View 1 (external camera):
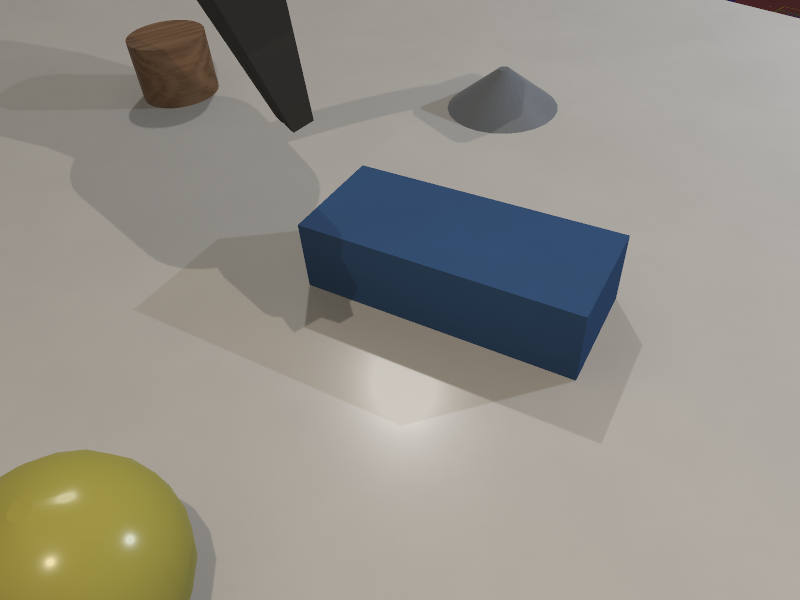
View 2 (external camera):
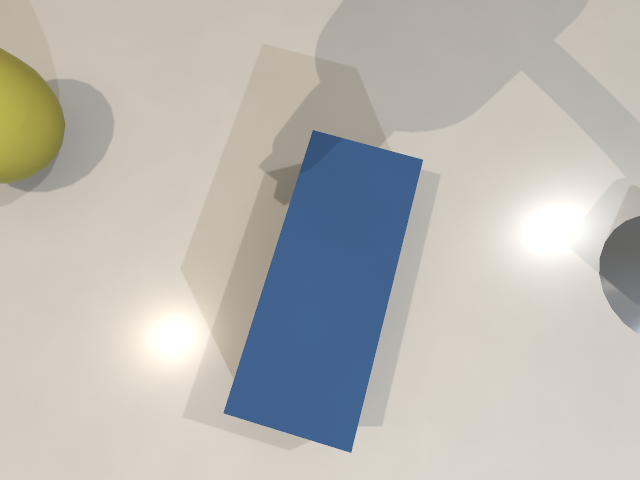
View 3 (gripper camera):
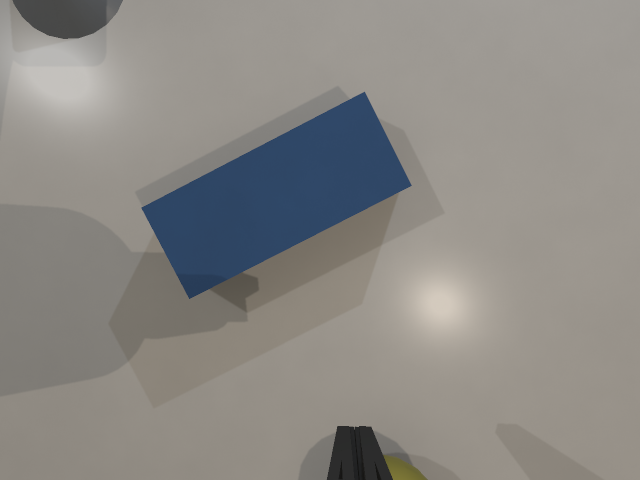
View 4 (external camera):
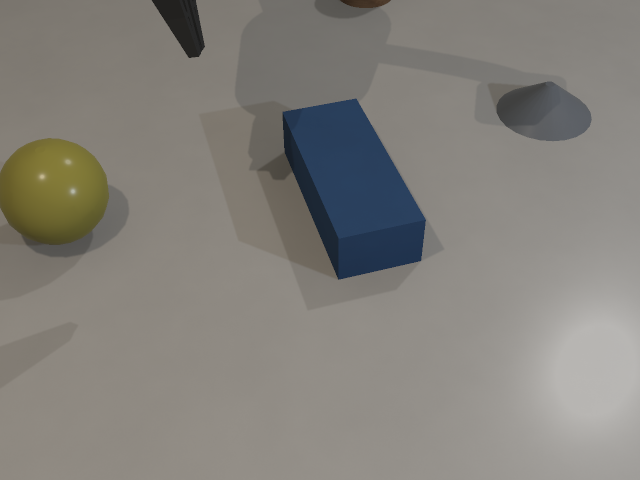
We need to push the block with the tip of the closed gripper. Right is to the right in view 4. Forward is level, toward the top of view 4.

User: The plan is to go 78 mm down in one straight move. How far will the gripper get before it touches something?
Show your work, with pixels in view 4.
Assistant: Path of the gripper's tip: (196, 52) to (212, 163)
Height above the table: 130 mm to 51 mm
Nothing is in the way.
Answer: All the way
